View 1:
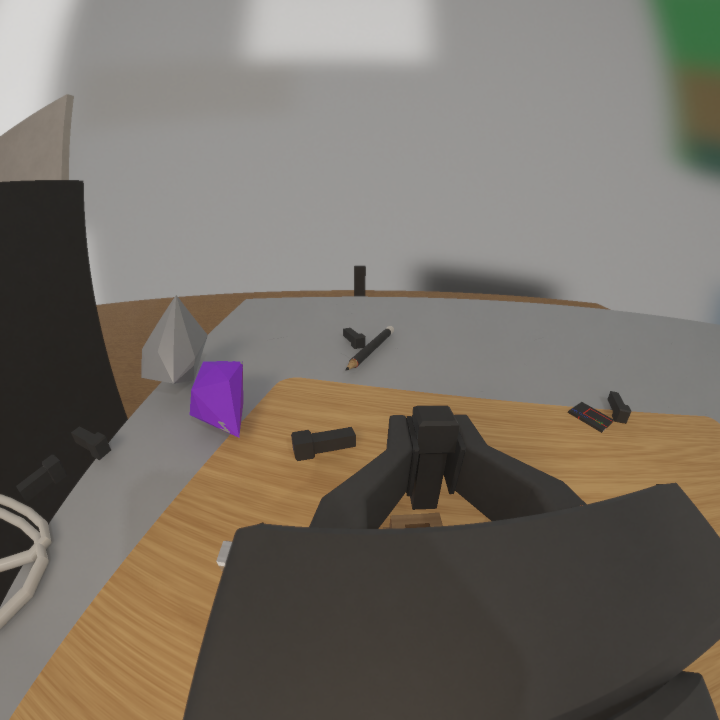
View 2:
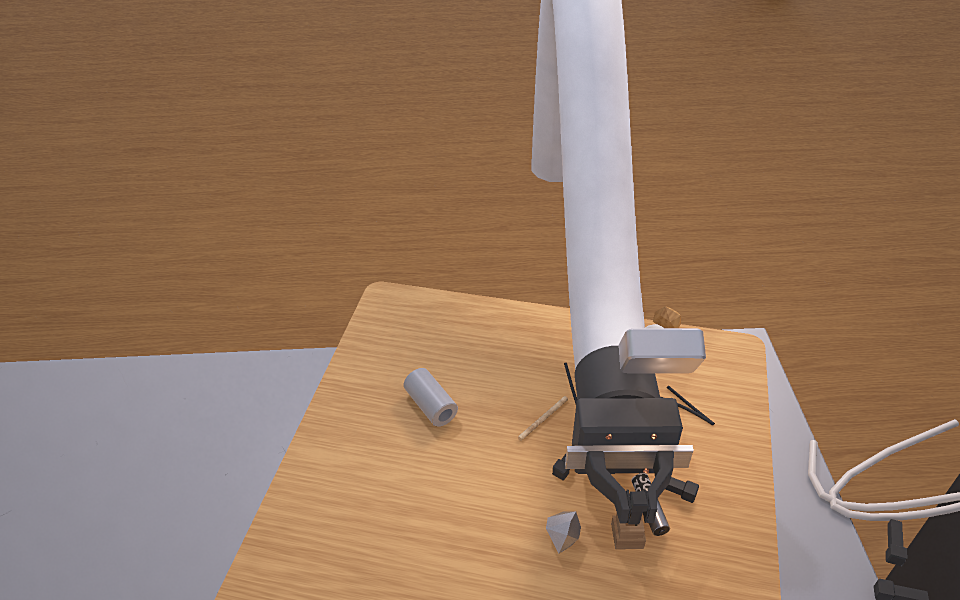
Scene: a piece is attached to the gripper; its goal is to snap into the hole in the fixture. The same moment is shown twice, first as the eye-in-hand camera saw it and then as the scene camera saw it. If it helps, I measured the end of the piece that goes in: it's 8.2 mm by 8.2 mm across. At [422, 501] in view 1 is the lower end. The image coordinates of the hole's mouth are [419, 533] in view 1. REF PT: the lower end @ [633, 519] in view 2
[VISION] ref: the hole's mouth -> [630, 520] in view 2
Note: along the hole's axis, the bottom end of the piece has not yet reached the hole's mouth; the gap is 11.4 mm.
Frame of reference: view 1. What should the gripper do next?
Swing the piece's tail end 5 deg towards the camera, pivoting on its lower end. Shift the piece 1.3 mm right and 5.5 mm towards the camera. Then push it straight in.
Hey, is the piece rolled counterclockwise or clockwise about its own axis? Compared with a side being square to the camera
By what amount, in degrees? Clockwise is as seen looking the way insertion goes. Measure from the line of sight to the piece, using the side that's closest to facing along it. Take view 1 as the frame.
15 deg counterclockwise
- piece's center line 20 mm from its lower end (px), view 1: [430, 453]
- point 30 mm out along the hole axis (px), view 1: [432, 473]
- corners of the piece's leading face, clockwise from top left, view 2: [626, 514], [637, 514], [639, 524], [628, 524]
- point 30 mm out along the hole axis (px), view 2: [635, 499]
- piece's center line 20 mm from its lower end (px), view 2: [636, 507]
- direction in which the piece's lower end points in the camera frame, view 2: [0.01, 0.66, 0.75]
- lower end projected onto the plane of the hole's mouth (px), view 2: [631, 527]
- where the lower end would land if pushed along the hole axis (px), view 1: [418, 521]
